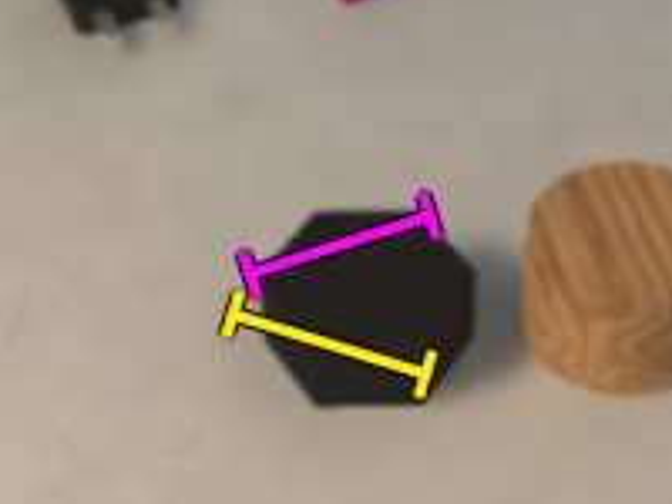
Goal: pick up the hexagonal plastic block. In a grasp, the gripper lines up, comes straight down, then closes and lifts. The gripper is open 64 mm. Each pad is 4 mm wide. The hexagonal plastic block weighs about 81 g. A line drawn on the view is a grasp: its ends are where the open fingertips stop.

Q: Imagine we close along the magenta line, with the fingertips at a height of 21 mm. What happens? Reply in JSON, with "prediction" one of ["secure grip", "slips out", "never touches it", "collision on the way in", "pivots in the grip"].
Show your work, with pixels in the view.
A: Open fingertips: (249, 273) and (429, 216)
Way in: clear.
The fingers overlap it by 9 mm from their tips.
They meet a corner or a slope.
That's too steep for friction to hold.
Answer: {"prediction": "slips out"}
